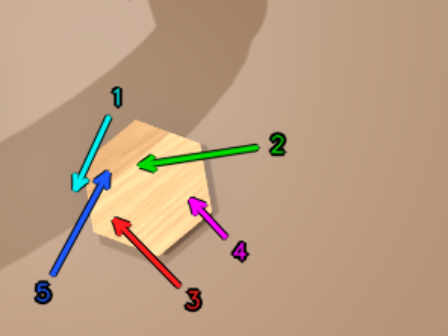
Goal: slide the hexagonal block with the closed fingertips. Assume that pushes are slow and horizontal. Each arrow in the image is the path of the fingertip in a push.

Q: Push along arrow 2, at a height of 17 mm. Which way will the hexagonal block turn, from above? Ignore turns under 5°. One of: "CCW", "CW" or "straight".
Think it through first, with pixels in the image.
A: The push goes from [256, 147] to [141, 165].
In the image, it goes mostly left.
The center of mass is at [147, 187].
The push's line passes above the center of mass.
Pushing left, above the center of mass, turns it counterclockwise.
Answer: CCW
